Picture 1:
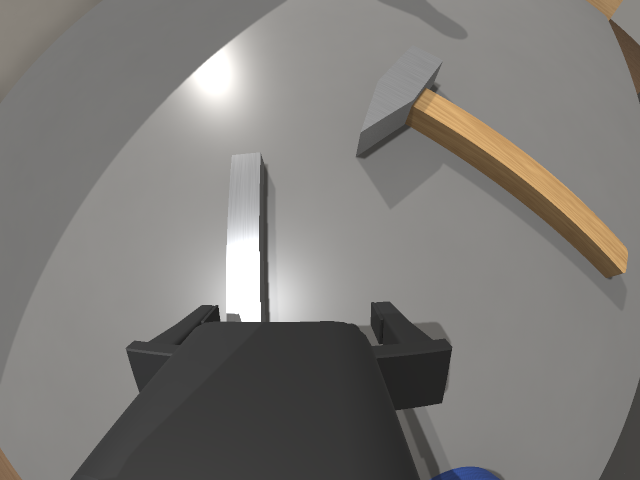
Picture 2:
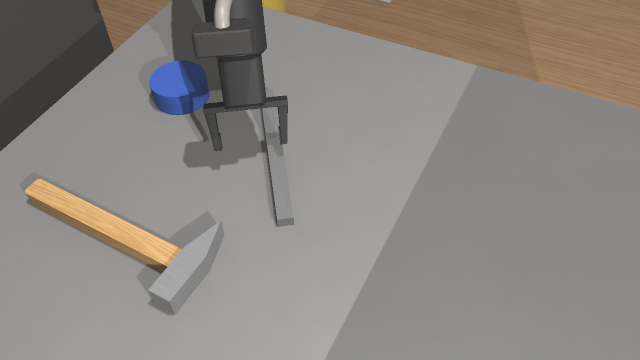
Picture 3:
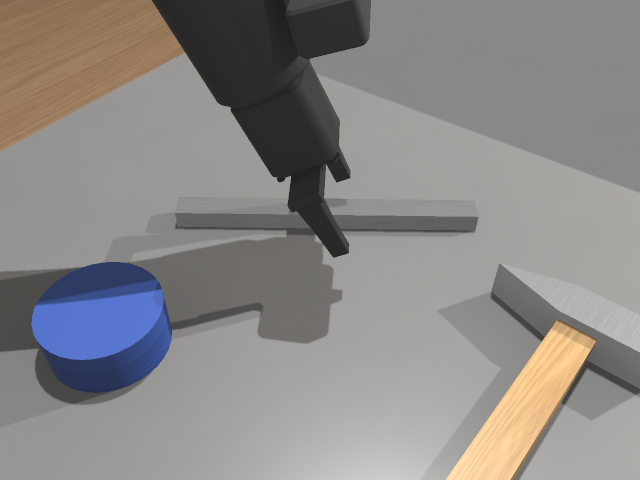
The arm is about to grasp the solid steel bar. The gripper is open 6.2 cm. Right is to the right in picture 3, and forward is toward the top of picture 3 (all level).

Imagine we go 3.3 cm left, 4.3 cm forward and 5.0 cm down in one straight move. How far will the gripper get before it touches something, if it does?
About 4.1 cm
